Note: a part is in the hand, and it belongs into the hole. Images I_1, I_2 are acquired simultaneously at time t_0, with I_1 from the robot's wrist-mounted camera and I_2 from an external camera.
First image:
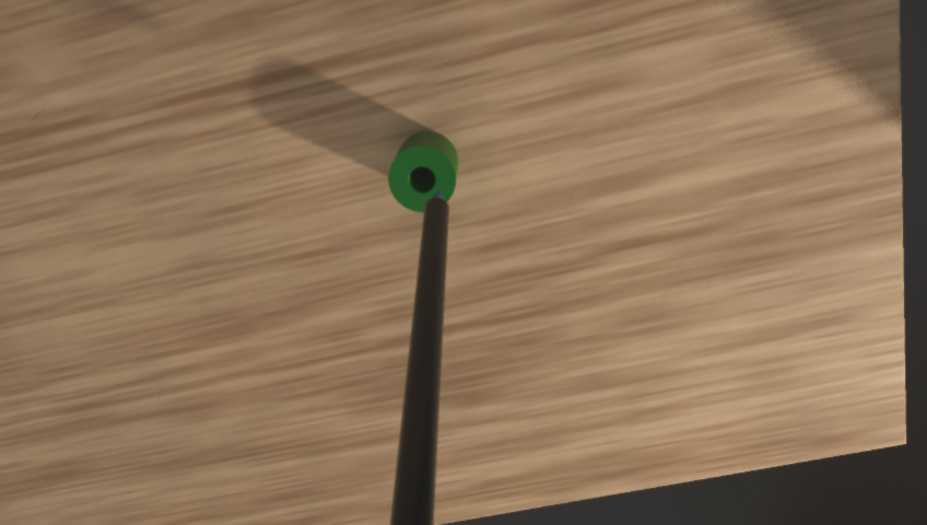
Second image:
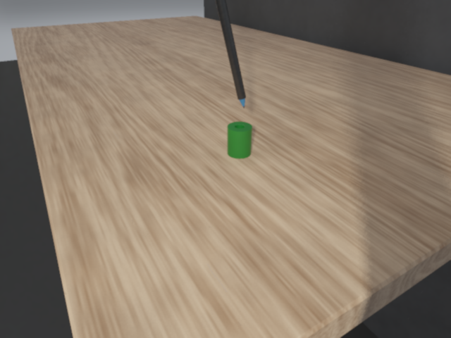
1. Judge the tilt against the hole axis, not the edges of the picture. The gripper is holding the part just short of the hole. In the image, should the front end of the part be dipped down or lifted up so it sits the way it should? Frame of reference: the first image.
down
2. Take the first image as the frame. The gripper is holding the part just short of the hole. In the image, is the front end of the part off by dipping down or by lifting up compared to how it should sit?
up
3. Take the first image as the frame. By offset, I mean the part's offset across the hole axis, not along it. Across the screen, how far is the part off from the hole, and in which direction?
6.8 mm to the right
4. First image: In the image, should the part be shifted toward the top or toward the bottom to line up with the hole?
Toward the bottom
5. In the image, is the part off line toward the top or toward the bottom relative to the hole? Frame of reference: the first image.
Toward the top
